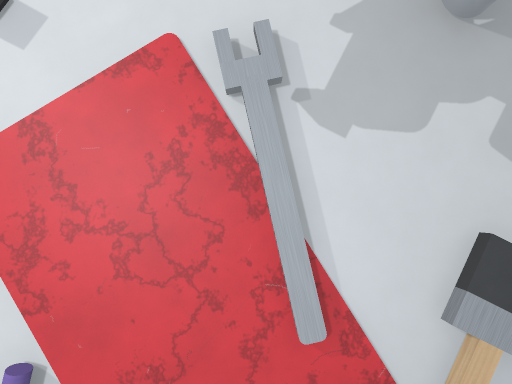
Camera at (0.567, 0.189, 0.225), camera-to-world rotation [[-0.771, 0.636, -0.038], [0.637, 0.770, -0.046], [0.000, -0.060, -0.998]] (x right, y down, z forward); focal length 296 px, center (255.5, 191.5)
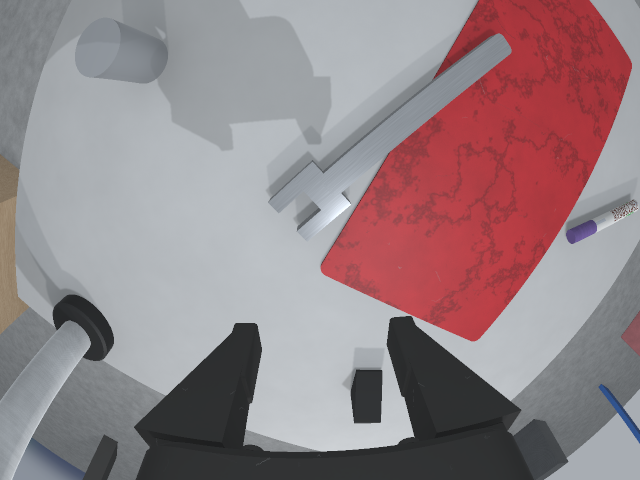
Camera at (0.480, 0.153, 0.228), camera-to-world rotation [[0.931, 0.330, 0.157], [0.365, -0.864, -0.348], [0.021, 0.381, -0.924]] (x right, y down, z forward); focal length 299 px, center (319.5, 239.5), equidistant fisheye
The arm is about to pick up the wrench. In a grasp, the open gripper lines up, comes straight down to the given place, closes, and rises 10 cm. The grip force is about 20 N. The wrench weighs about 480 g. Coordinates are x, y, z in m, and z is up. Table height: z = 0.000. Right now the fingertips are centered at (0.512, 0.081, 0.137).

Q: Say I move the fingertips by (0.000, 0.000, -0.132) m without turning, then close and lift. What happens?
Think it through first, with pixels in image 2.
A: Open fingertips: (285, 225) and (350, 222)
Their height above the table: 0.006 m
Way in: clear.
The fingers overlap it by 0.006 m from their tips.
Width at the pads: 0.029 m
Once gripped, the pads press on it about 10° from head-on.
Weight: about 480 g
Center of mass: (394, 129), 0.095 m horizontally from the middle of where it's gripped
That's more twist than the pads can resist.
Answer: It swings in the fingers, since they grip too far from its center of mass.
